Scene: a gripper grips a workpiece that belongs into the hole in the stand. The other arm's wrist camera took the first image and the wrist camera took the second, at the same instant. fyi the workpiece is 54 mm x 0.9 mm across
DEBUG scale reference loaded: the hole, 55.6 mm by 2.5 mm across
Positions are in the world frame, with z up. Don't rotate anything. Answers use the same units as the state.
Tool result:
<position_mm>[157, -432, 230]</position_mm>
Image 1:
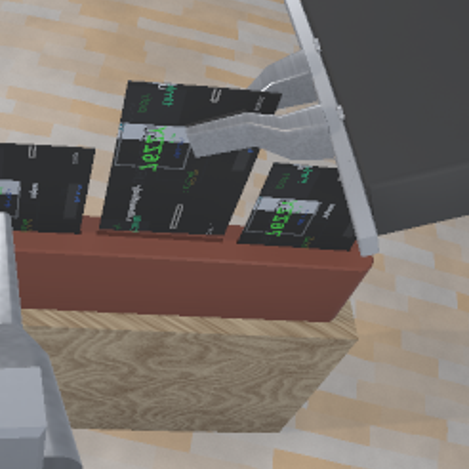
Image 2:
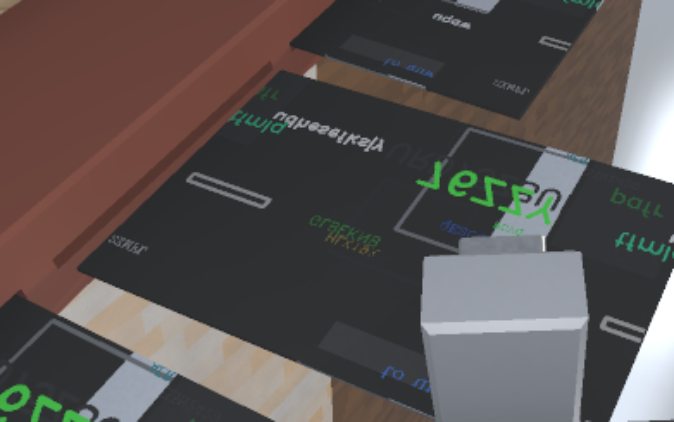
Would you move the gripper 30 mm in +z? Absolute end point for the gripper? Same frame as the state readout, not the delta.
[157, -432, 260]
